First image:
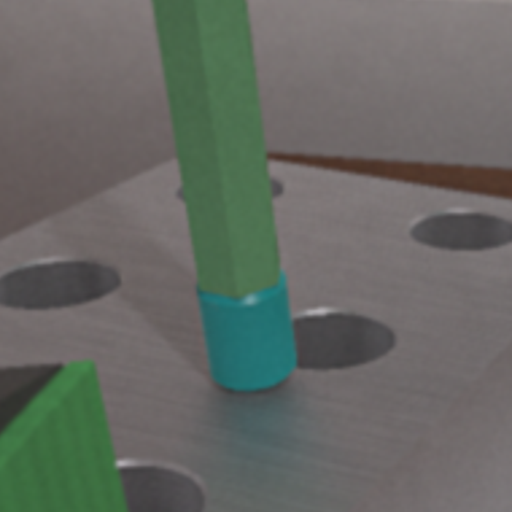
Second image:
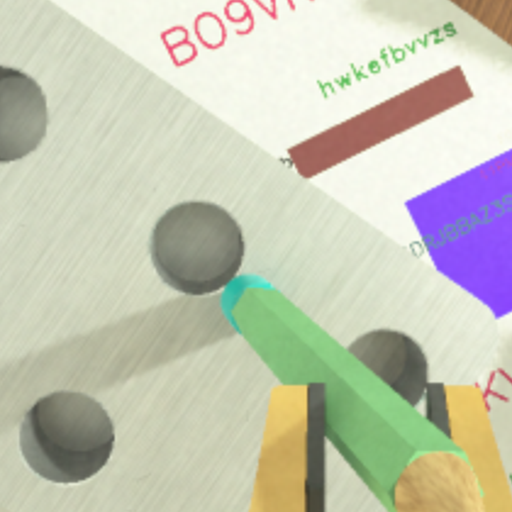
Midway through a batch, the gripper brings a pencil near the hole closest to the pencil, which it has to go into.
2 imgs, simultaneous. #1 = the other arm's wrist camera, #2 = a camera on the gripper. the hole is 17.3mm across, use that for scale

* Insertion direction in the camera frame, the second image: [-0.15, -0.10, 0.98]
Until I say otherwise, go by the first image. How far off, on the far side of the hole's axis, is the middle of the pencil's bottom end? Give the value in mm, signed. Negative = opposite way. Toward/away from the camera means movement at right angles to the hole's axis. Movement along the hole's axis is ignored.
-9.6
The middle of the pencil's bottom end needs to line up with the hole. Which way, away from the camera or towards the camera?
Away
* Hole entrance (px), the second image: (197, 248)
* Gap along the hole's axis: 0.7 mm
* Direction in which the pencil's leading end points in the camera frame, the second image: [-0.27, -0.17, 0.95]
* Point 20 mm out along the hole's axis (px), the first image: (322, 194)
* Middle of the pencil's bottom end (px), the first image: (254, 371)
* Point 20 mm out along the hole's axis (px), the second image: (197, 256)
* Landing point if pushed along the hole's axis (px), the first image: (254, 376)
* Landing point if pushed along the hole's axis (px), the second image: (247, 300)
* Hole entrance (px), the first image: (328, 337)
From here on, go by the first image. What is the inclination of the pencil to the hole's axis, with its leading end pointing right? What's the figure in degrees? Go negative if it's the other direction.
3
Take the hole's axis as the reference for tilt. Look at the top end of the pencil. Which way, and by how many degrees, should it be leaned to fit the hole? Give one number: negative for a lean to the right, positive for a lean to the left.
-3°
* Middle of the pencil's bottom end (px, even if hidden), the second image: (247, 300)
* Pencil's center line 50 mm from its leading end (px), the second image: (299, 353)
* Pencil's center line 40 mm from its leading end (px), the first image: (210, 67)
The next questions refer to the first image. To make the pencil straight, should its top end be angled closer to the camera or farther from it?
It should be angled farther from the camera.
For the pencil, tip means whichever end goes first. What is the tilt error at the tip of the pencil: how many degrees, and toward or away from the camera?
7° away from the camera
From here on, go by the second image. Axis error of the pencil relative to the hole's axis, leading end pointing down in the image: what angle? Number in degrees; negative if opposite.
-4
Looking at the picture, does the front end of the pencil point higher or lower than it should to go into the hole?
higher
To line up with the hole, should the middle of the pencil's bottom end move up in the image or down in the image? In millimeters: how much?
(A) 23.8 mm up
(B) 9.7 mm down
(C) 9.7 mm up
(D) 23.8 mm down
C
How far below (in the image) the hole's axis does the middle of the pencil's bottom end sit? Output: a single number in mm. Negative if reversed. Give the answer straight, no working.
9.7
